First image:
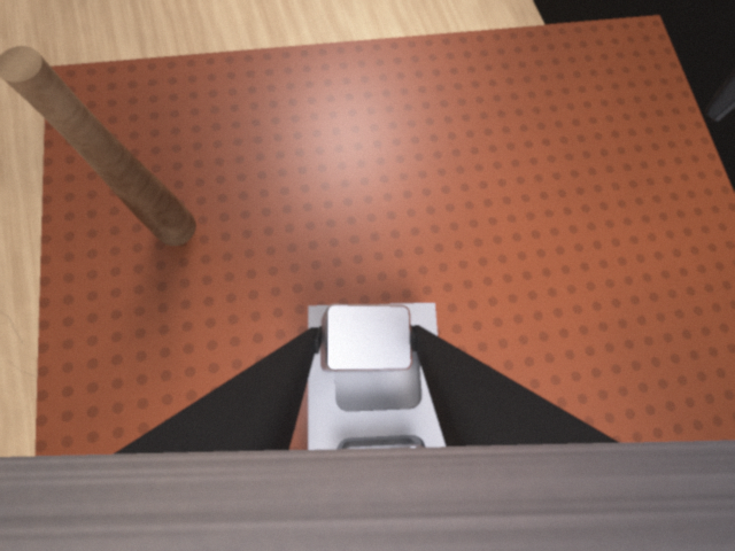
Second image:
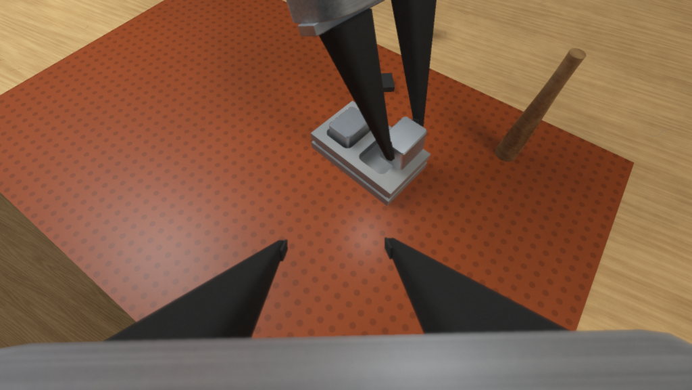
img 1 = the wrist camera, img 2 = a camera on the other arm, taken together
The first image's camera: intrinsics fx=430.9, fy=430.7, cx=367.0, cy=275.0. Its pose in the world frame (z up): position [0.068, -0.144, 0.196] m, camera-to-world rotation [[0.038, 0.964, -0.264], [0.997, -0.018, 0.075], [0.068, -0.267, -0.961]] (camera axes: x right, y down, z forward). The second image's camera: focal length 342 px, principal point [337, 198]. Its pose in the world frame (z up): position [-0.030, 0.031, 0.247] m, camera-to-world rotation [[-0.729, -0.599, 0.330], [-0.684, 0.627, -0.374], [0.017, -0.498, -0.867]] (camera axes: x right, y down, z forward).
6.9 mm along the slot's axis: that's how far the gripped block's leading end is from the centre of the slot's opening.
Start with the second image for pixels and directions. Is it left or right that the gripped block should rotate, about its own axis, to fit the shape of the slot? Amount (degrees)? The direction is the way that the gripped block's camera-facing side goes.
Right, 1°

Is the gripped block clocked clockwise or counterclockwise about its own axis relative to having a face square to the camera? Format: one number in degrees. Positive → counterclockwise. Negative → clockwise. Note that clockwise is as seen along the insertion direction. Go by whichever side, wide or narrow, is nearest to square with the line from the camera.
-33

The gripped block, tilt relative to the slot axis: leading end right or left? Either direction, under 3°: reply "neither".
Right

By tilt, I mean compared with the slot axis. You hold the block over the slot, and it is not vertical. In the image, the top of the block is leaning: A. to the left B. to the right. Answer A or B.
A

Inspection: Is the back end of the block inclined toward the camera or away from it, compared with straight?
The back end is inclined 5° toward the camera.
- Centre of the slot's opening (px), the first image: [378, 374]
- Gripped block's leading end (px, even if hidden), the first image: [358, 342]
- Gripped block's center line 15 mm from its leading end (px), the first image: [365, 339]
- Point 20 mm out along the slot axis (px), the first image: [383, 372]
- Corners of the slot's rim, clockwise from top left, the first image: [334, 341], [418, 339], [423, 408], [335, 412]
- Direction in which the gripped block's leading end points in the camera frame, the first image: [-0.18, 0.23, 0.96]
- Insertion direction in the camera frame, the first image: [-0.07, 0.27, 0.96]
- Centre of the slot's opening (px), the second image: [382, 154]
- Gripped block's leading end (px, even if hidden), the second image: [401, 152]
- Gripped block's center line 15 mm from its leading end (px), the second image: [403, 141]
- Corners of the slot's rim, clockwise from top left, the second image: [356, 157], [383, 133], [408, 151], [382, 176]
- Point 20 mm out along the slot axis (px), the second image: [385, 138]
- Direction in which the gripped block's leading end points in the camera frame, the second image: [0.08, 0.45, 0.89]
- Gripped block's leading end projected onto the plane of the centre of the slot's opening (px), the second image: [400, 157]
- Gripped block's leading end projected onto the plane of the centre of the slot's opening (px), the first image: [358, 344]
